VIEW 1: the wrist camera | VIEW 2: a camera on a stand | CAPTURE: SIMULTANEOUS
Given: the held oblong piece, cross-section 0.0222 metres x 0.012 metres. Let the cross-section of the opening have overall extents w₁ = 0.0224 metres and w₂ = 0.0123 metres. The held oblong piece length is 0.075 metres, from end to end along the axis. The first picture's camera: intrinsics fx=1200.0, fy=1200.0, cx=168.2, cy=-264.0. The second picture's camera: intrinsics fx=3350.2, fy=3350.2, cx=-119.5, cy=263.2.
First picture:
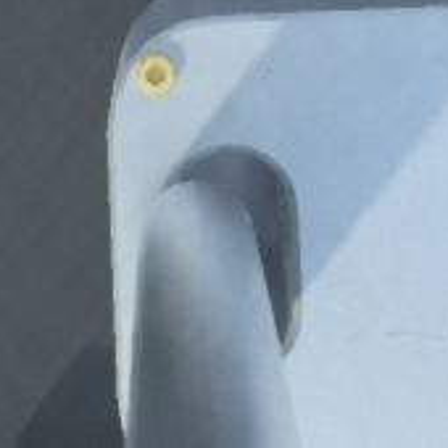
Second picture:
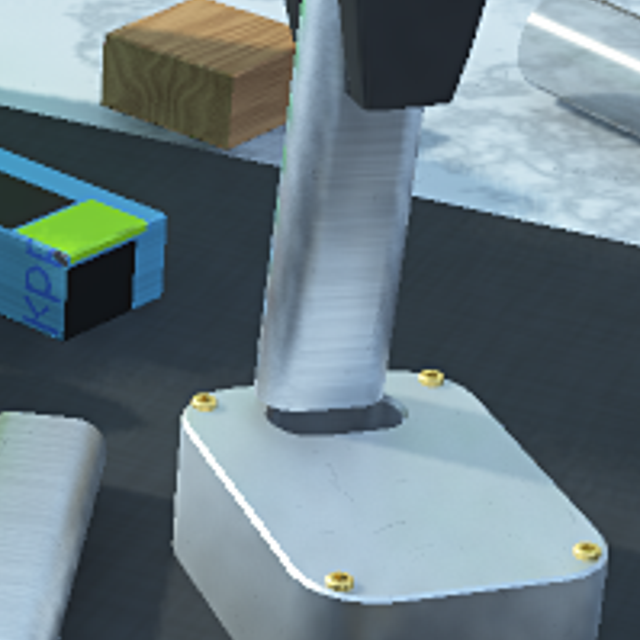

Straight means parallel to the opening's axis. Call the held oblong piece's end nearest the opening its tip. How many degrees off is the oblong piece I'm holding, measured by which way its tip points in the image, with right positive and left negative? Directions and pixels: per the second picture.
-2°

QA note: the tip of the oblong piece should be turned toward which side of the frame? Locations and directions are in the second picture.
Right

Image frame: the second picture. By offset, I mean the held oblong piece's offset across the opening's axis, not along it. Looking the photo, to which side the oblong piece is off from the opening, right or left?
Left

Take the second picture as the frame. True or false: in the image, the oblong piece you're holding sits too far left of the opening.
True

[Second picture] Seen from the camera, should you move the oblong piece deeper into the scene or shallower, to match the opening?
Shallower
